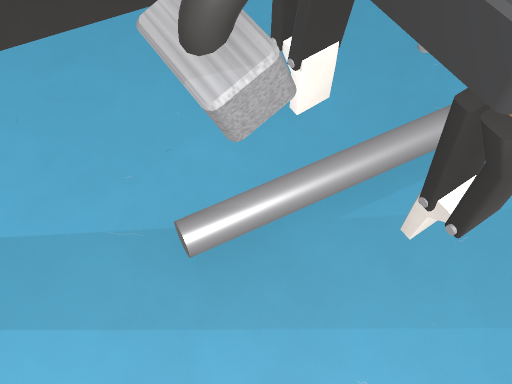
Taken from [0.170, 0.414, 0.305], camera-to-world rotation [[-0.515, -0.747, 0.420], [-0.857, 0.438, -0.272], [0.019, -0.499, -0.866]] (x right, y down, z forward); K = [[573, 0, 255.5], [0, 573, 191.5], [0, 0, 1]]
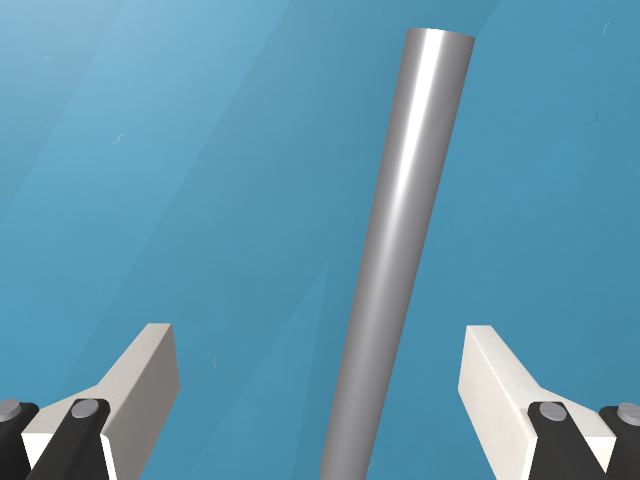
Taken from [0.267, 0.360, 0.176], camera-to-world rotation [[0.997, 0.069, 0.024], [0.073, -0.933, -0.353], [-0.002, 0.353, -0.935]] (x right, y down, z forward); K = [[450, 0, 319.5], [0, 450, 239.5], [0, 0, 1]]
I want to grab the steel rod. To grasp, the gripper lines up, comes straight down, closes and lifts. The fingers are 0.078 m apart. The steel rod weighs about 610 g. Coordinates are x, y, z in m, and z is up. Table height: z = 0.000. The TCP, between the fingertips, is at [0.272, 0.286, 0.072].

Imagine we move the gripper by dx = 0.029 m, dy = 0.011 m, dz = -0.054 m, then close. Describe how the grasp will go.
It slips out of the fingers as they lift.

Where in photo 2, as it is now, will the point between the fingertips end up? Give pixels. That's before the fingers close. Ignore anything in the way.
[397, 253]

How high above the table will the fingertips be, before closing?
0.018 m

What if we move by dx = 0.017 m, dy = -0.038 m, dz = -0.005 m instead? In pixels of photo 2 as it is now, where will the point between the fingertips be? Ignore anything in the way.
[364, 451]

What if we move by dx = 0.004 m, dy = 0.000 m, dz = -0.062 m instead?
[329, 266]

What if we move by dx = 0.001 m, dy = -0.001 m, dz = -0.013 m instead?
[321, 337]

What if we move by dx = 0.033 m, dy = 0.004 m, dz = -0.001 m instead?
[439, 351]

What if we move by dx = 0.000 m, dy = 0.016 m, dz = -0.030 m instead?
[323, 260]

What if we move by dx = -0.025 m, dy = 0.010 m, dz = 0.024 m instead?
[205, 378]
